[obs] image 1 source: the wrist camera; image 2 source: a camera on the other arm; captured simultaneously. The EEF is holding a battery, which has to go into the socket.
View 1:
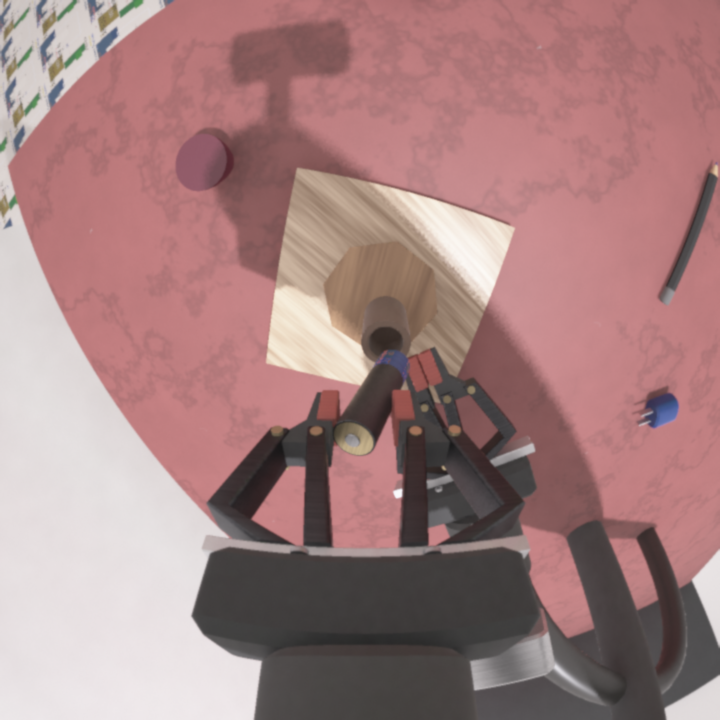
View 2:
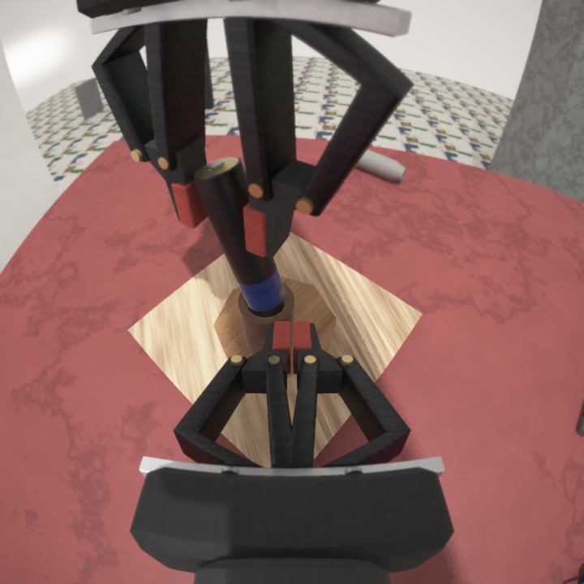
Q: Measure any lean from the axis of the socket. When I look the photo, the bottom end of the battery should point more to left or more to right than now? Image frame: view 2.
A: left
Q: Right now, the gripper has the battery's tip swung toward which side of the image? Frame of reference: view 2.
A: Right
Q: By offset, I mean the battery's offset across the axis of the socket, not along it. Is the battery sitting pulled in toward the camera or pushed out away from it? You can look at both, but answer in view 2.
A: Pulled in toward the camera, 8 mm.
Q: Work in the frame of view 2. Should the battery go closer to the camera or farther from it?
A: Farther
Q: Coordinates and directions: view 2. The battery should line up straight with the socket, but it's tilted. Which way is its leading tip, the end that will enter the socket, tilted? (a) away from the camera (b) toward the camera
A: b
